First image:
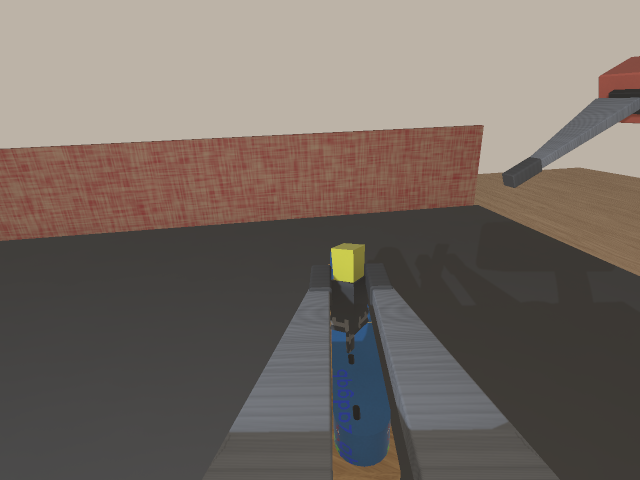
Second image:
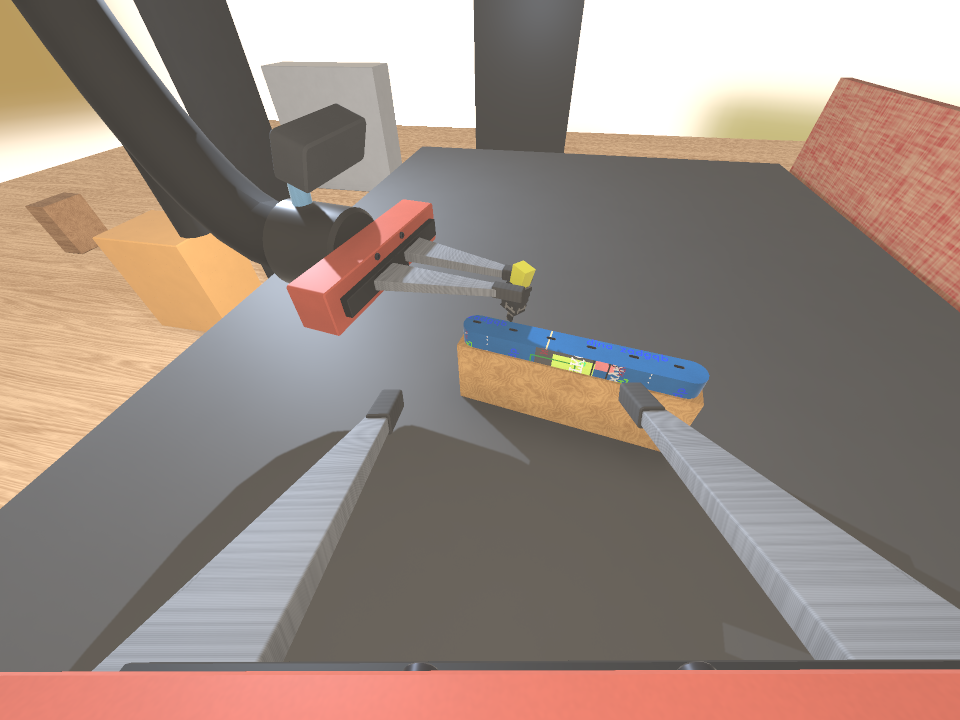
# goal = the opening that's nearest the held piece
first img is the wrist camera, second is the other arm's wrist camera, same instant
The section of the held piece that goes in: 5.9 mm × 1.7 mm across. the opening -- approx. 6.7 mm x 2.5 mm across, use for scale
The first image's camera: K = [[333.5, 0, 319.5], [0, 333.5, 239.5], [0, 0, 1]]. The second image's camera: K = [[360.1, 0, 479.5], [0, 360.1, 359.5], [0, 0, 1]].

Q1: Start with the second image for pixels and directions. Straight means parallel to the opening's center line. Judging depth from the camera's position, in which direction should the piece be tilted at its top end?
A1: Away from the camera's position

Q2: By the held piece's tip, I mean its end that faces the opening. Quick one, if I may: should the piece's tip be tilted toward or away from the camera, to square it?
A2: Toward

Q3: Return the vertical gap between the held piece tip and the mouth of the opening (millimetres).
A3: 8

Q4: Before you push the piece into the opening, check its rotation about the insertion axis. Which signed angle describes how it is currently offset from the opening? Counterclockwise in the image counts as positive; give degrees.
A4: -29°

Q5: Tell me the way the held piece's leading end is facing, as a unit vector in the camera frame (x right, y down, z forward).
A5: [-0.16, 0.66, 0.73]

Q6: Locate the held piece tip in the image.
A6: (509, 319)

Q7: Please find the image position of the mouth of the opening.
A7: (513, 329)

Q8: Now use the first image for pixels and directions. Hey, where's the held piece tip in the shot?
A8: (350, 350)

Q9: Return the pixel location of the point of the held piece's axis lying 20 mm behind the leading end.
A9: (349, 306)

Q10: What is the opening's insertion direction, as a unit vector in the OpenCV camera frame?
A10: [0.04, 0.93, 0.35]

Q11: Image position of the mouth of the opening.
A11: (351, 359)

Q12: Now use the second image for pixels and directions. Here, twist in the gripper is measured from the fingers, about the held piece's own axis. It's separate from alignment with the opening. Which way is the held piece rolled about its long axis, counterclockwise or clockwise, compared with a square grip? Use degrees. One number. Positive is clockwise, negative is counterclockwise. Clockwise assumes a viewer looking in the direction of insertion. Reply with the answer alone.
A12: 29

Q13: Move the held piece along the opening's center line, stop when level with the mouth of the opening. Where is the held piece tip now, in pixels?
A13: (508, 328)

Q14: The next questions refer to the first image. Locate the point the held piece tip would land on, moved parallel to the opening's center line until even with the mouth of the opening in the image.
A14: (350, 365)

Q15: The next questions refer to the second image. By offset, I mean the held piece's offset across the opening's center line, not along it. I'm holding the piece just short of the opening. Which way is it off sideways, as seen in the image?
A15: Left.

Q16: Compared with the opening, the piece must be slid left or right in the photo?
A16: Right

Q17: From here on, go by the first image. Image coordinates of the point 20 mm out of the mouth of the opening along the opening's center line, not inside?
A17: (350, 321)

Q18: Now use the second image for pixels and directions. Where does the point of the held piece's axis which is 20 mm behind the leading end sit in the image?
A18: (515, 298)

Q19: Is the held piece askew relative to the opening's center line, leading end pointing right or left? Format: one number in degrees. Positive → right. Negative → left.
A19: -10

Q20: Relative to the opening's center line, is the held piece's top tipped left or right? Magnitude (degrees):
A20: 10° right

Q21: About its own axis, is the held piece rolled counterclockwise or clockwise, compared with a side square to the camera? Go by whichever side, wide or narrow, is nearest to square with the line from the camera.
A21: Clockwise

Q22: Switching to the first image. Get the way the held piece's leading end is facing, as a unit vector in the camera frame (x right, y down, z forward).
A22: [0.04, 0.98, 0.18]

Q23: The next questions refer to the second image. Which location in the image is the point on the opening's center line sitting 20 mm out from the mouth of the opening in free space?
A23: (514, 308)
